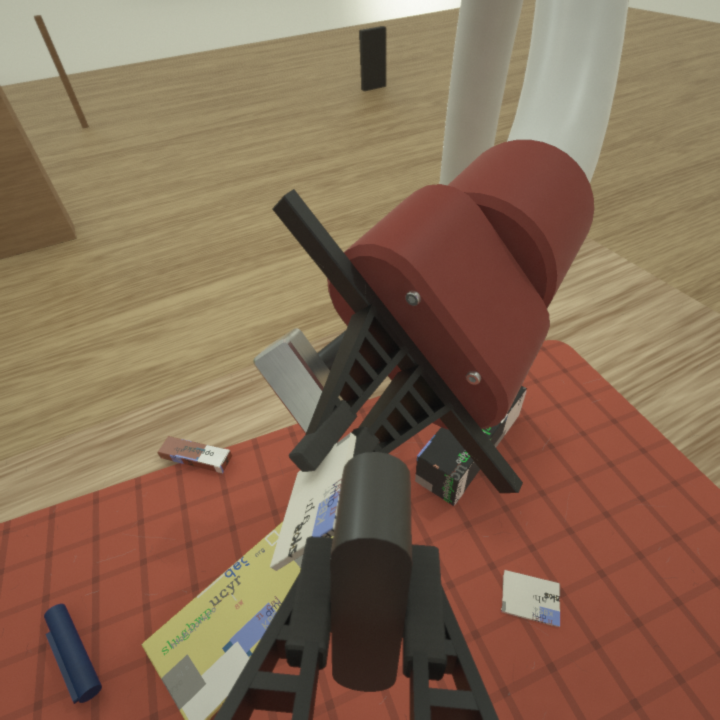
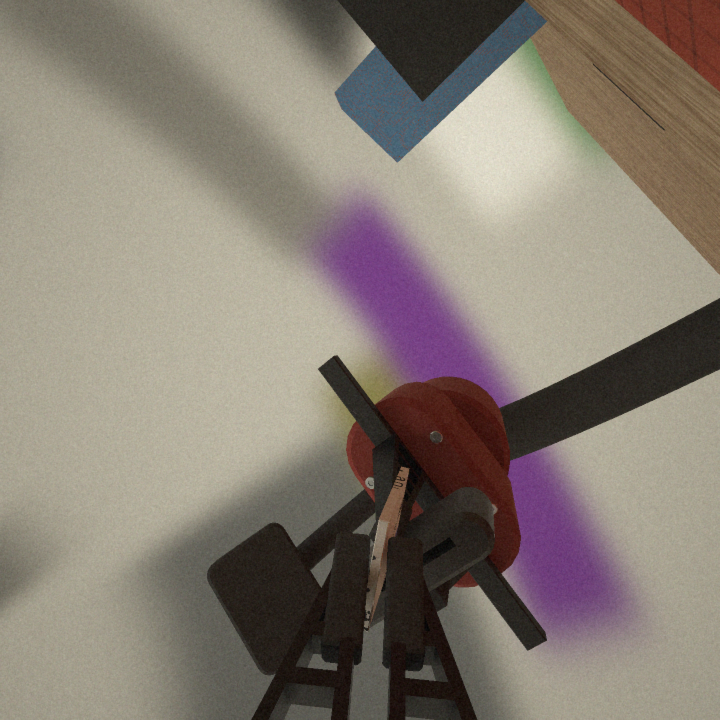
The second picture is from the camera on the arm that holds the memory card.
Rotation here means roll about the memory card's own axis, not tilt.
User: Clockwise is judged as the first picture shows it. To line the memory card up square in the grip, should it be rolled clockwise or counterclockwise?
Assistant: Clockwise

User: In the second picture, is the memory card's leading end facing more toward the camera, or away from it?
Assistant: Away

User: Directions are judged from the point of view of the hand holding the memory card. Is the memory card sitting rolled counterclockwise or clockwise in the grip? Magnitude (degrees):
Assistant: 6.8° clockwise
